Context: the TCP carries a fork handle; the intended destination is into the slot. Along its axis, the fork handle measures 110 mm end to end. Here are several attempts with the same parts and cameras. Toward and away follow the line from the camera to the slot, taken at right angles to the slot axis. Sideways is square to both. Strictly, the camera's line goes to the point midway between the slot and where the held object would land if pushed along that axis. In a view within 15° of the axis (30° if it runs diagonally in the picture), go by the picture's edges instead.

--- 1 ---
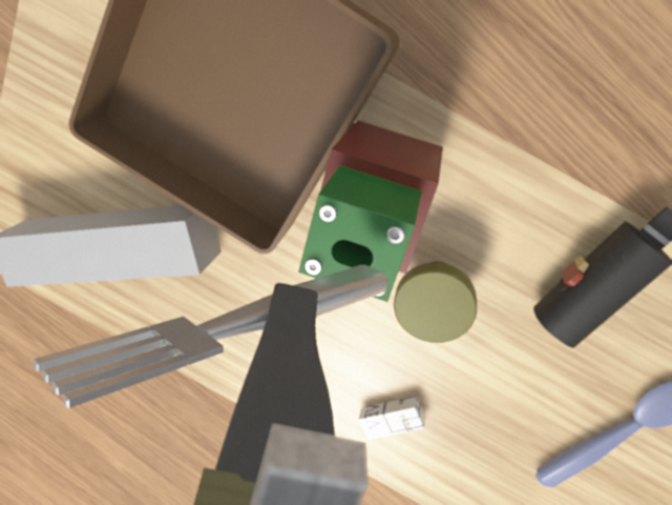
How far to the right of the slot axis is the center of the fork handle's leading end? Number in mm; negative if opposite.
11.8

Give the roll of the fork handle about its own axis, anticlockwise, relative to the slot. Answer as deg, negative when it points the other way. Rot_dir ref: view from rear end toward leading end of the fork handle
9.7

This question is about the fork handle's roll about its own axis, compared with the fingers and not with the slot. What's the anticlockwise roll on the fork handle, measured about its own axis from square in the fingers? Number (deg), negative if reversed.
9.5

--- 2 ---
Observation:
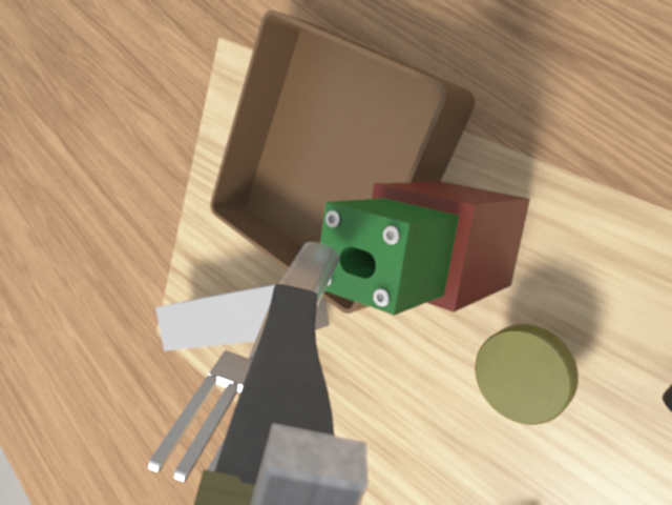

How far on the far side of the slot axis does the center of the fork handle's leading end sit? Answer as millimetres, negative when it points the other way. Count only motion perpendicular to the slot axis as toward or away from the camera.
8.3

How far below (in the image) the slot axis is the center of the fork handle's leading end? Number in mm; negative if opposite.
-6.8

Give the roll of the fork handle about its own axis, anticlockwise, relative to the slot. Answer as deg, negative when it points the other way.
-12.1

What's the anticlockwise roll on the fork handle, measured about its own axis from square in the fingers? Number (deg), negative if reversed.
0.0

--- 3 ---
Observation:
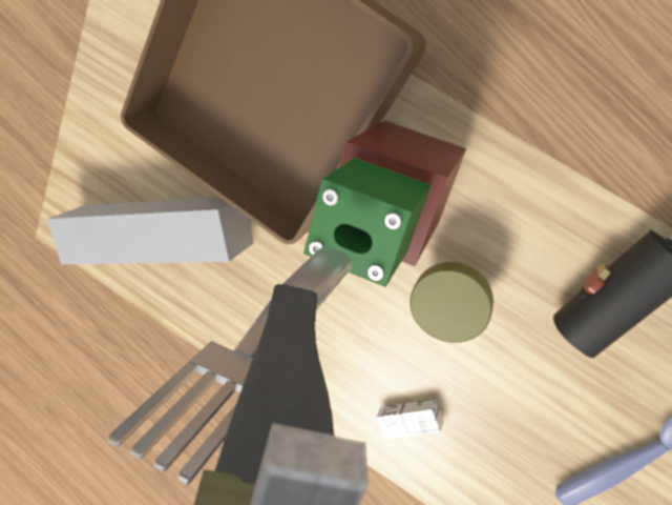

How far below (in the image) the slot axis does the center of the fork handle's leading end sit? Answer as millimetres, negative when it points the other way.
0.3

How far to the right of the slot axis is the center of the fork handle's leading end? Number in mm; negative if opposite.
0.0

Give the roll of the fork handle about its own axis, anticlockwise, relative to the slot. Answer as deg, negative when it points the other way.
0.0

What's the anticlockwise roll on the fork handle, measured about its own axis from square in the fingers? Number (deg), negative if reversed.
0.0

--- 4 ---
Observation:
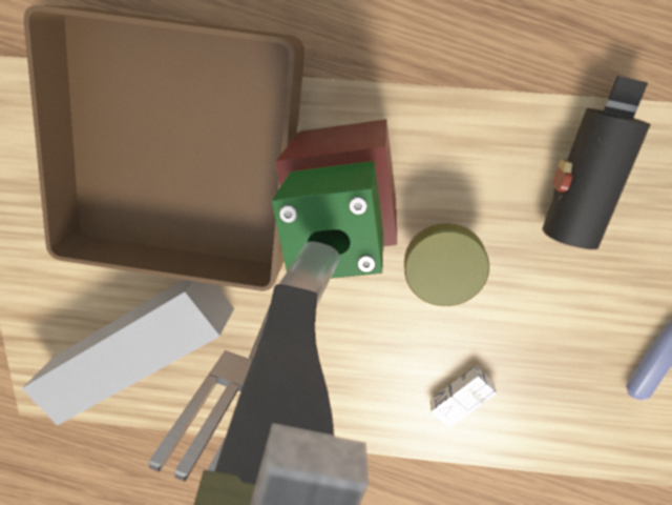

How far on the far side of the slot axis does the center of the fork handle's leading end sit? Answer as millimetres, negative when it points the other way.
1.1

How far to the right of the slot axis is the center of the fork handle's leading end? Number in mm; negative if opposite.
-1.2

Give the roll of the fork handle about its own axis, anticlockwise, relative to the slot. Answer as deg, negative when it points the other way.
-23.6

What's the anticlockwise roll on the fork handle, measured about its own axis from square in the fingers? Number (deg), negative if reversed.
0.0

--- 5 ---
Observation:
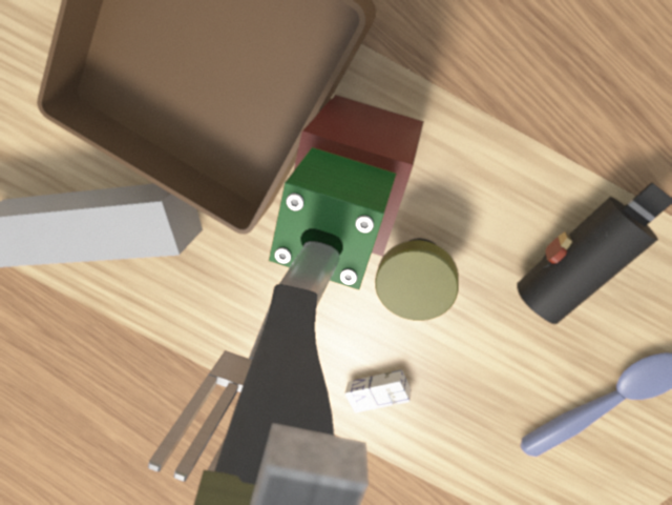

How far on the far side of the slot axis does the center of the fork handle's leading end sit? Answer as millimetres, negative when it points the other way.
1.2

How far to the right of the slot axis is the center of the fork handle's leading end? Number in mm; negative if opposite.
1.6

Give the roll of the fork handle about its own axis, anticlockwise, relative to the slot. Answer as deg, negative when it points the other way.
0.0

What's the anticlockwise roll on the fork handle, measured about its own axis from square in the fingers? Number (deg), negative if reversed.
0.0

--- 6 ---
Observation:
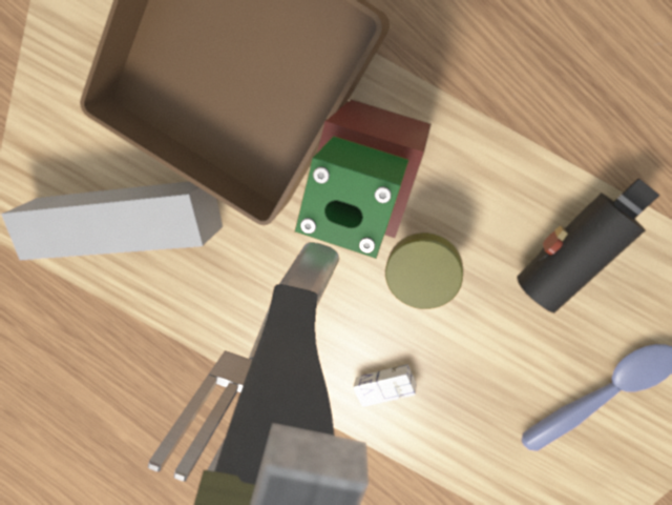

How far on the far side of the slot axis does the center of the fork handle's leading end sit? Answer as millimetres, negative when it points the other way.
3.9

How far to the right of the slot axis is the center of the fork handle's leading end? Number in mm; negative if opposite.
-0.1

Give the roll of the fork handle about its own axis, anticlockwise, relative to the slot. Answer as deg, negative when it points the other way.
0.0

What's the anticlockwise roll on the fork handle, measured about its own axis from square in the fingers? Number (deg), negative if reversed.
0.0

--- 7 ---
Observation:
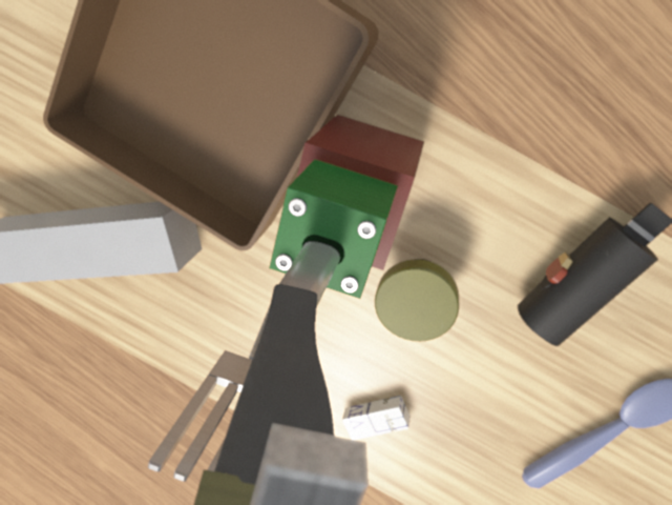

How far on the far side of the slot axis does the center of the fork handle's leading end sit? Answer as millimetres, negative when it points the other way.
0.0

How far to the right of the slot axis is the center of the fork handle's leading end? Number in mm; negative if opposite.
0.0

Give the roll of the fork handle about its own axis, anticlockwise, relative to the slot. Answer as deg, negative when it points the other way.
0.0

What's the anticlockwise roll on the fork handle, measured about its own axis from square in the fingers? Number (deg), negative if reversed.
0.0
